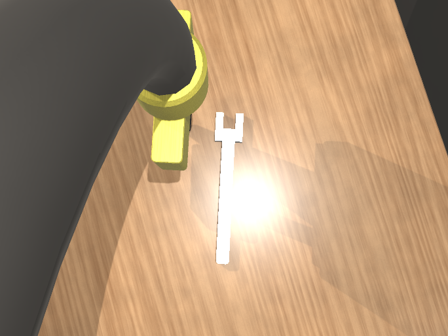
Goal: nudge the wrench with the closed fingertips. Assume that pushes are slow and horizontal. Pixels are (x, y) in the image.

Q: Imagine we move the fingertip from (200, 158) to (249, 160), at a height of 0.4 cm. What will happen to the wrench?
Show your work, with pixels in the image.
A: In the image, it goes mostly right.
The center of mass is at (226, 180).
The push's line passes above the center of mass.
Pushing right, above the center of mass, turns it clockwise.
Answer: It slides, and turns clockwise by about 25° (seen from above).
